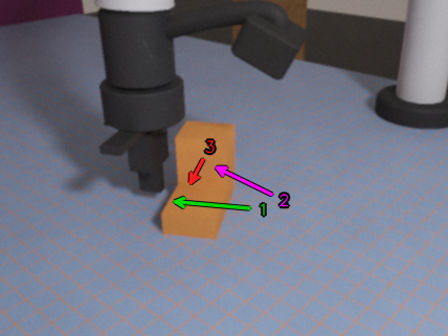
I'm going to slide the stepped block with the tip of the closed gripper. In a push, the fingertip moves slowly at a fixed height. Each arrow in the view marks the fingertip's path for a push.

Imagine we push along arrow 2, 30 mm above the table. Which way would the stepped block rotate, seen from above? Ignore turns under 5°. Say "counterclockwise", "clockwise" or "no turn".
counterclockwise
